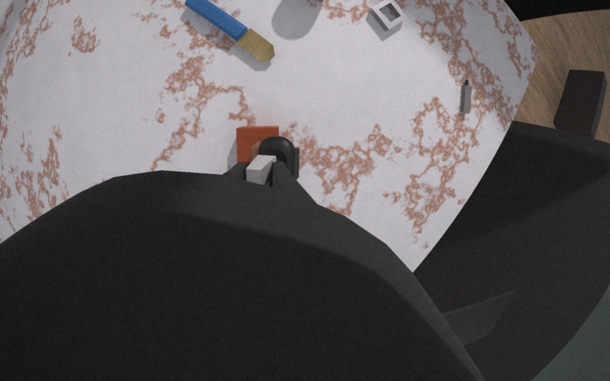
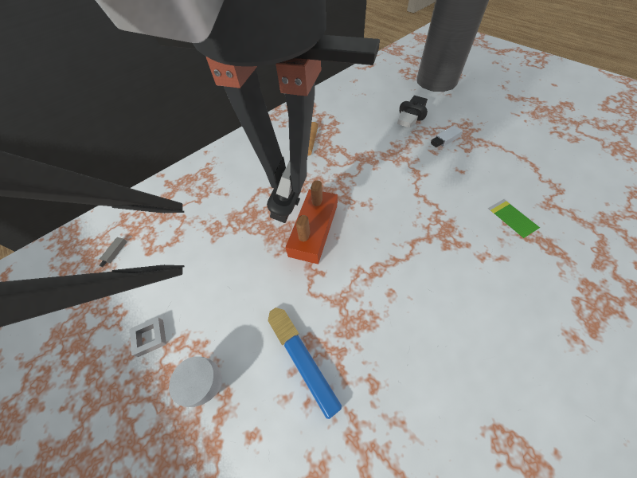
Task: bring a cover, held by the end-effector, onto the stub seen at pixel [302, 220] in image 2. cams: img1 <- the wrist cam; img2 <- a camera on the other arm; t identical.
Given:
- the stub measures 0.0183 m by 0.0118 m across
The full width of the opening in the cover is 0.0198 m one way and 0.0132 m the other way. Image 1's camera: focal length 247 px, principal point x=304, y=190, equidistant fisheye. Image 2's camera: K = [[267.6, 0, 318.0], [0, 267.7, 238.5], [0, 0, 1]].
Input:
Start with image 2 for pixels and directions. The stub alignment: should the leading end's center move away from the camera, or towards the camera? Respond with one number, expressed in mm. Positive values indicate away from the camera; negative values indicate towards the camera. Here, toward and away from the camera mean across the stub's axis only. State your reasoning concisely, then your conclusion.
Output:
Image 2: leading end at x=281, y=211, stub at x=302, y=220
Image 1: leading end at x=288, y=162, stub at x=256, y=157
Let g be the gap along the axis, d the offset away from image 2's camera, and s the offset to the right in image 2
s ≈ -20.3 mm
In image 2 it looks 13.3 mm out along the axis: 0.6 g + 0.8 d + 0.05 s = 13.3
In image 1 it looks 24.4 mm across the axis (right is positive): 0.83 d - 0.56 s = 24.4
Solving: g = 2.9 mm, d = 15.7 mm
=> -15.7
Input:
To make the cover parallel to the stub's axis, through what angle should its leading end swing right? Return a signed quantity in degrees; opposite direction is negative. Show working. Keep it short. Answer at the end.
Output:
Leading end at x=281, y=211
50 mm back along its center line: x=287, y=184
If it were straight, that would be at x=272, y=179
The difference has a component of 13.3 px right
At about 1.05 px/mm, that's 13.3 / 1.05 = 12.7 mm
Its tail end leans asin(12.7 / 50) = 15° that way, so its leading end points left
=> +15
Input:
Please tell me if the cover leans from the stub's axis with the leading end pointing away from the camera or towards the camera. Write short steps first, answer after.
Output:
Leading end at x=281, y=211
50 mm back along its center line: x=287, y=184
If it were straight, that would be at x=272, y=179
The difference has a component of 5.5 px towards the camera
At about 0.76 px/mm, that's 5.5 / 0.76 = 7.2 mm
Its tail end leans asin(7.2 / 50) = 8° that way, so its leading end points away from the camera
=> away
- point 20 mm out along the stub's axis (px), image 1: x=254, y=162
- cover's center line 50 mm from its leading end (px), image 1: x=266, y=179
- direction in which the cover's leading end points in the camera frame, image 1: [0.20, -0.31, 0.93]
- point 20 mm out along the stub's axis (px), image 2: x=300, y=209
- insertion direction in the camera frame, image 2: [0.05, 0.53, 0.85]
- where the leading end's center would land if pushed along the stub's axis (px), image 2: x=281, y=213
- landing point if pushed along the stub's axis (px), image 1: x=288, y=161
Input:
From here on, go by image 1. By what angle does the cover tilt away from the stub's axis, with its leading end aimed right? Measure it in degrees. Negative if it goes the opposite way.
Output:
+17
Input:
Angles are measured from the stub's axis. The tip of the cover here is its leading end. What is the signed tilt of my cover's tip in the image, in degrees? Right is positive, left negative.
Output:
17°
